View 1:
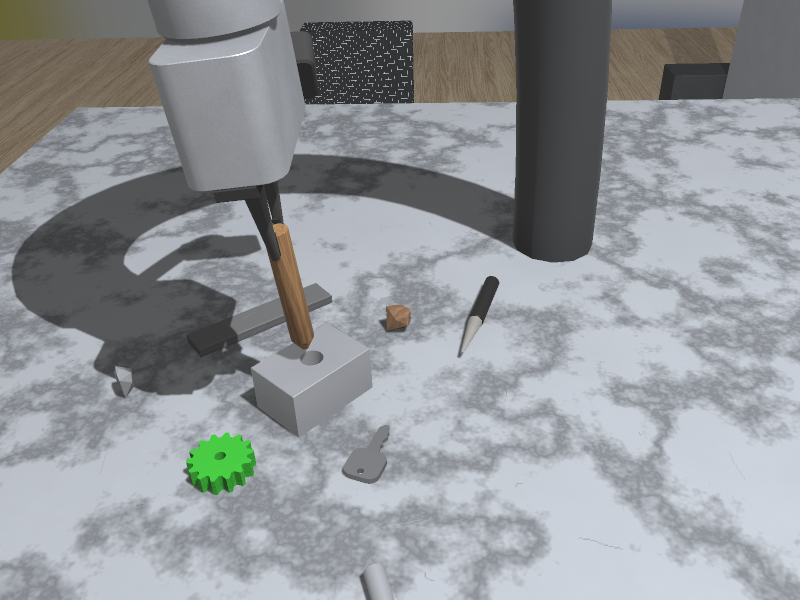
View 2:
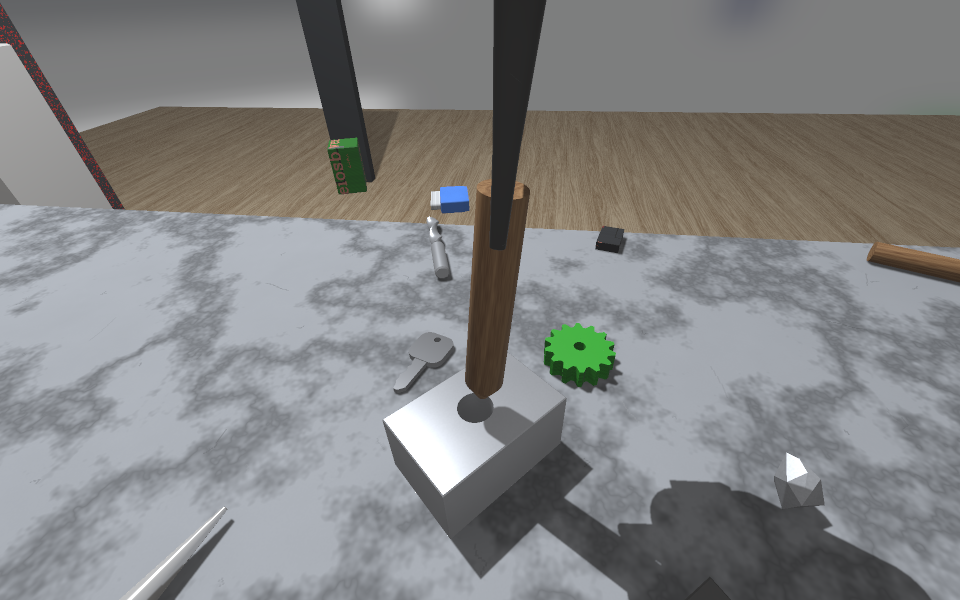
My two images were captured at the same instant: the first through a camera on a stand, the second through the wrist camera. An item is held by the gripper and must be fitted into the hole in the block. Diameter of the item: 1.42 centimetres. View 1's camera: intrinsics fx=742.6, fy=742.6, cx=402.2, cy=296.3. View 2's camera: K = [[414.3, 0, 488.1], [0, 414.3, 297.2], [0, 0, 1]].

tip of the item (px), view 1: (305, 347)
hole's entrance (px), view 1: (311, 357)
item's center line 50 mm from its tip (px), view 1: (287, 279)
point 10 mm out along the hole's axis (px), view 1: (310, 344)
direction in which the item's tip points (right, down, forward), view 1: [0.12, 0.81, 0.58]
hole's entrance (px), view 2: (475, 407)
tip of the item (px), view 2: (482, 394)
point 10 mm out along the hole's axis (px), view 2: (474, 390)
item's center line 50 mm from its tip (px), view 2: (493, 287)
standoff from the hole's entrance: 8 mm
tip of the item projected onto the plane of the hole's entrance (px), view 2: (483, 408)
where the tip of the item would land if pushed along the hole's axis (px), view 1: (306, 357)
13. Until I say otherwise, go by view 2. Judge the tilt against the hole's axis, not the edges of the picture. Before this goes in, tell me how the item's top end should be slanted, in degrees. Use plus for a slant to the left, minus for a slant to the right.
+6°
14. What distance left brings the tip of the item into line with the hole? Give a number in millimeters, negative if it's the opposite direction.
+3
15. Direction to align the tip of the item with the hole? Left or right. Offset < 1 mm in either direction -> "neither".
left
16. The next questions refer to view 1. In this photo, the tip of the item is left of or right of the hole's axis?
left
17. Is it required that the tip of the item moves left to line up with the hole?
no
